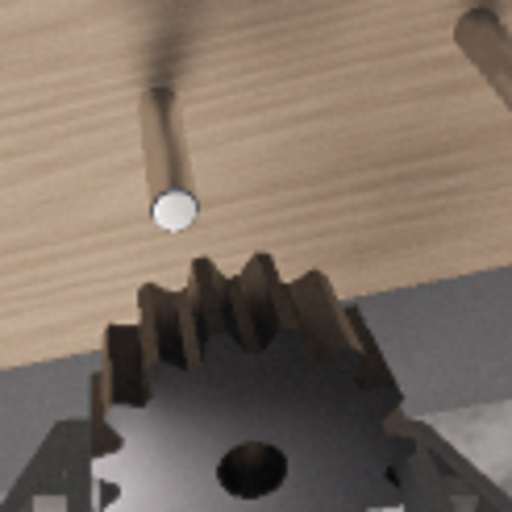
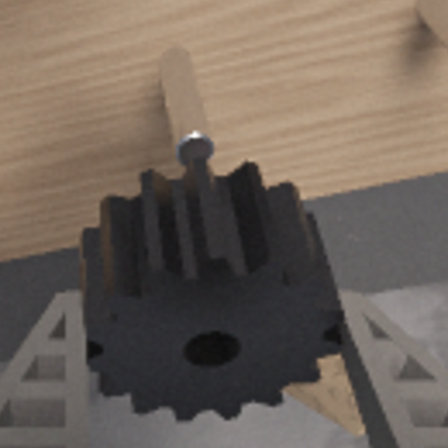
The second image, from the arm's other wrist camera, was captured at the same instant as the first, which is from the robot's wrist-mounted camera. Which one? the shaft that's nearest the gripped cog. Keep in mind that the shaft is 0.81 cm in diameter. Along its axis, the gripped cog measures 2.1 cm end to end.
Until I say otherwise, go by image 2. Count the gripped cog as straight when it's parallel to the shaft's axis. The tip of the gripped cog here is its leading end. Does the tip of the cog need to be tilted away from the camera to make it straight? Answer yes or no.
yes
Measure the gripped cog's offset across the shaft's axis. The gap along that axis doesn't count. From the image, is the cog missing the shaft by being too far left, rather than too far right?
Yes
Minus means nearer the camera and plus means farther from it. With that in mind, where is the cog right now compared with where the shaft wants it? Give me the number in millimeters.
-6 mm
